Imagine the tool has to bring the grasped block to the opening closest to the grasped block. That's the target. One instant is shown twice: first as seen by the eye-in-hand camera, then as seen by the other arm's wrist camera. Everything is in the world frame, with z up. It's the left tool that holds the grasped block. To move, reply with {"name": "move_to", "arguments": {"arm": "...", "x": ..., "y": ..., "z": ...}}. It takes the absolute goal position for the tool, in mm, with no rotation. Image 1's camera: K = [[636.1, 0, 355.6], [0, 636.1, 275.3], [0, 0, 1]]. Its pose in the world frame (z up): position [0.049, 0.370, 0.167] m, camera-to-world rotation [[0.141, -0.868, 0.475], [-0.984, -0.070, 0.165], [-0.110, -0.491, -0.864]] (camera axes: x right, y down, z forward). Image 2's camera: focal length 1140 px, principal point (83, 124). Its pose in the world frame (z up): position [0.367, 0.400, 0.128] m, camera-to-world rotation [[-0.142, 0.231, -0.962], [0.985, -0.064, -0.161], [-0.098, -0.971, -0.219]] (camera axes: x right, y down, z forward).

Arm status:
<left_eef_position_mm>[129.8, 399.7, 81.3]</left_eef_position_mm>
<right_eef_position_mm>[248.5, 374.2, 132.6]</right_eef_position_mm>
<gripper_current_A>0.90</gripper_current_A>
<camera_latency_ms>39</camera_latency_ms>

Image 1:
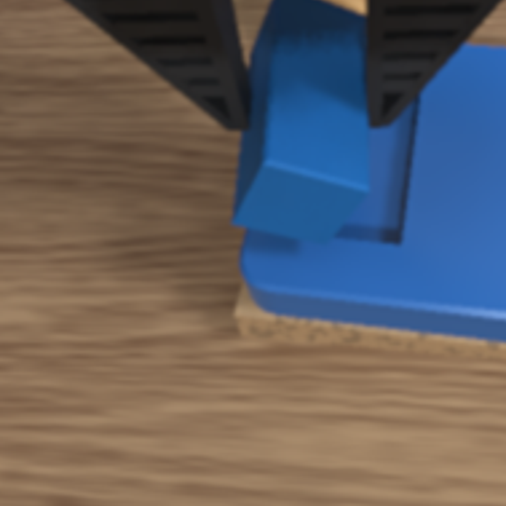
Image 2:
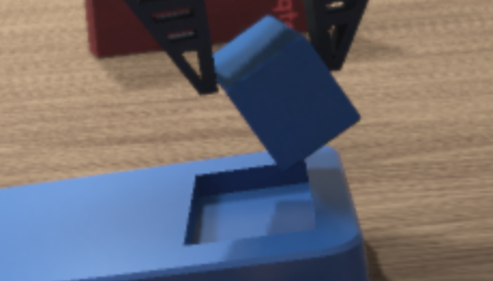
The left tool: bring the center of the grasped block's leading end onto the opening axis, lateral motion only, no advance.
{"name": "move_to", "arguments": {"arm": "left", "x": 140.7, "y": 386.8, "z": 80.2}}
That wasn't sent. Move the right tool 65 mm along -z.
{"name": "move_to", "arguments": {"arm": "right", "x": 248.5, "y": 374.2, "z": 67.6}}
